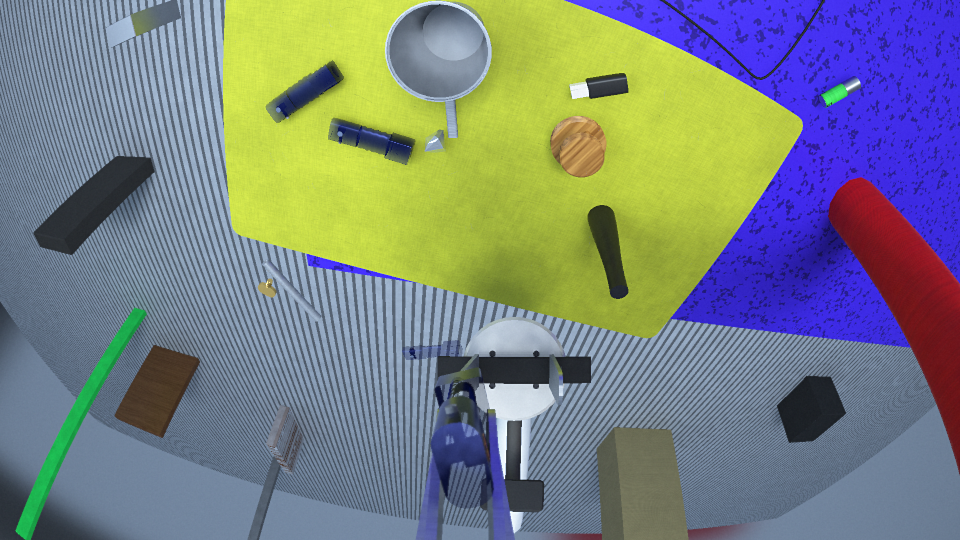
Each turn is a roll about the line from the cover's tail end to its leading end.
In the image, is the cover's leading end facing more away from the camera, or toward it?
away
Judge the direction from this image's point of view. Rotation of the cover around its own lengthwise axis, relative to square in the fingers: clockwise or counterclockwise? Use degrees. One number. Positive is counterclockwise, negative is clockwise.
+15
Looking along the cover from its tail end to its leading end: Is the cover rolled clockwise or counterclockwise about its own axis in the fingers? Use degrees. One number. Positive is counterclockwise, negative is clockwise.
+15
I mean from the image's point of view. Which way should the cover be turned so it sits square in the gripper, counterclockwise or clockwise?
clockwise
